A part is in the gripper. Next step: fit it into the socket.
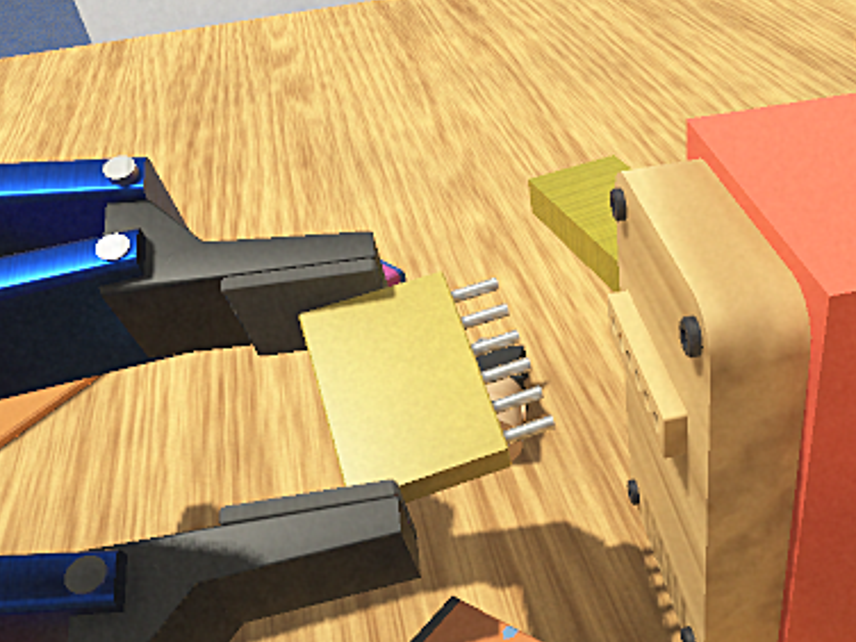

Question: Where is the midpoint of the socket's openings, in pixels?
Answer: [633, 370]

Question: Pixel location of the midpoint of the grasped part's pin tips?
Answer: [524, 349]

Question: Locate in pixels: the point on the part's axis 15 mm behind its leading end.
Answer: [425, 381]

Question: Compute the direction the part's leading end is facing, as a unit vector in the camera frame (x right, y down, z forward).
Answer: [0.93, -0.32, 0.17]

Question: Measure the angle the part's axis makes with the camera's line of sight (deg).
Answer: 83.8

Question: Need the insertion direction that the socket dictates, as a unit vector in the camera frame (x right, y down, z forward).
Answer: [0.97, -0.19, 0.13]

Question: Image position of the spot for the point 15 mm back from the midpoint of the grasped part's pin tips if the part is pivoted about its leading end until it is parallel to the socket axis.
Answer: [421, 368]

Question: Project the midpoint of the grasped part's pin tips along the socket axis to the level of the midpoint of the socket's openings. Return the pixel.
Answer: [631, 329]

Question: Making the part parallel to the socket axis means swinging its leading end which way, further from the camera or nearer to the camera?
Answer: nearer

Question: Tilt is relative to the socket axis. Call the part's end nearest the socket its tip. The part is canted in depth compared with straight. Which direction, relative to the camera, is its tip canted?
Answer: Away from the camera

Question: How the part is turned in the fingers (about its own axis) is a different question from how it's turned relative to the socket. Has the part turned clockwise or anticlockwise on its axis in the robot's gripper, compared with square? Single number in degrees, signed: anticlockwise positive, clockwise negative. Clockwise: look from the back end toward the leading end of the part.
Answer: -0.2

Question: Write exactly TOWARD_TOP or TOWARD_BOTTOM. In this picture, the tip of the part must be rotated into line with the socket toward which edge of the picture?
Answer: TOWARD_BOTTOM

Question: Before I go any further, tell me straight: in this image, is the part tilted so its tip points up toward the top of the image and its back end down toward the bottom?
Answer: Yes

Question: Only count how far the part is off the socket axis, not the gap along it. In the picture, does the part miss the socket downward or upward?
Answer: It misses upward in the picture.

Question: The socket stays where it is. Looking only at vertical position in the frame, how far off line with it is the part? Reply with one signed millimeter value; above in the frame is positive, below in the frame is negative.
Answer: +6.2 mm

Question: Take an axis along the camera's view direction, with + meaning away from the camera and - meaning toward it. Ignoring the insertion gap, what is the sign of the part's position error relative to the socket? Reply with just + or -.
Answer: -

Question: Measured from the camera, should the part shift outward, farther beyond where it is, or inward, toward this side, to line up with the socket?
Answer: Outward

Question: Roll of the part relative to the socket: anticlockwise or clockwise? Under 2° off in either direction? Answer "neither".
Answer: clockwise

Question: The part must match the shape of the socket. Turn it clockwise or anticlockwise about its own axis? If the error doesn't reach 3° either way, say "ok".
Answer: anticlockwise

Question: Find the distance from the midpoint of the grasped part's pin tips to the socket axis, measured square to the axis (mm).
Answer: 7.6
